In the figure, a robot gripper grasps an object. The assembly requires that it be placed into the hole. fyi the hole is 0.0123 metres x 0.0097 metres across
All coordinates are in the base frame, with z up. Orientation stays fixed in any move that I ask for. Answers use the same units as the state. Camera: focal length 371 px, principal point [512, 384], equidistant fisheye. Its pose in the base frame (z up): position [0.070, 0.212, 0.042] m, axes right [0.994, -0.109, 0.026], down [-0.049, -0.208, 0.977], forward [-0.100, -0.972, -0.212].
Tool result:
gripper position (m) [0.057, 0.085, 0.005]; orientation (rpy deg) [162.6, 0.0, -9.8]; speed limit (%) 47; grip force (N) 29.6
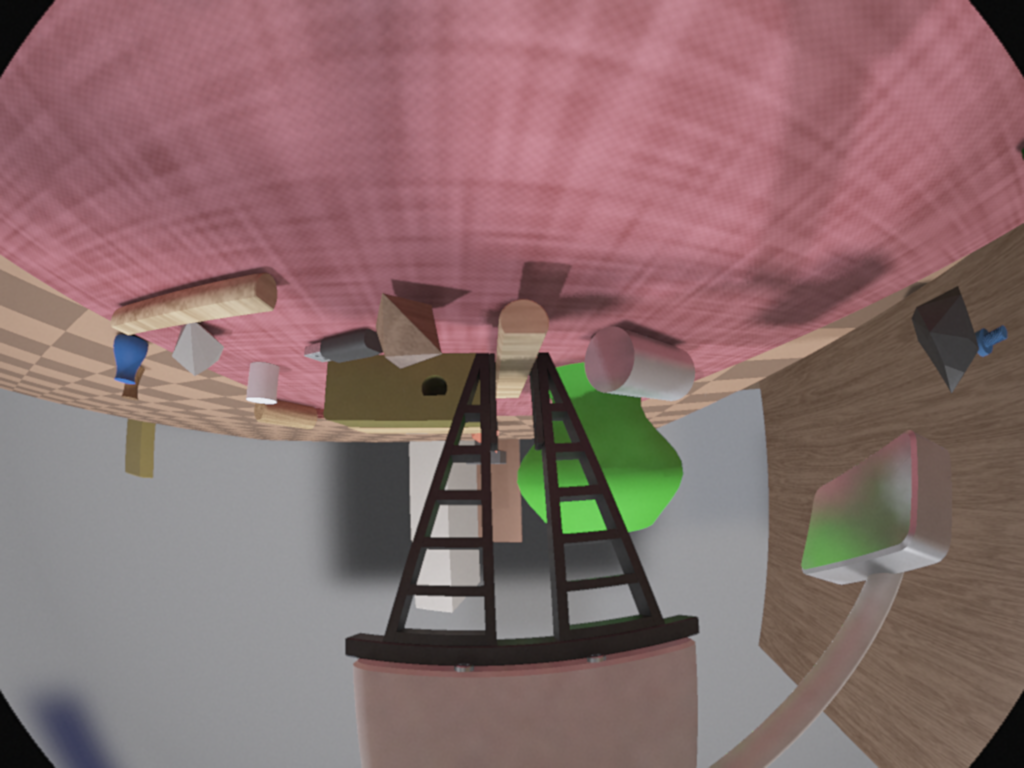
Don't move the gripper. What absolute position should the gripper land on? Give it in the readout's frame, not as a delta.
[0.057, 0.085, 0.005]
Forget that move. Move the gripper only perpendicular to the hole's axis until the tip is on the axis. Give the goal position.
[0.024, 0.091, 0.003]
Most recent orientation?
[162.6, 0.0, -9.8]
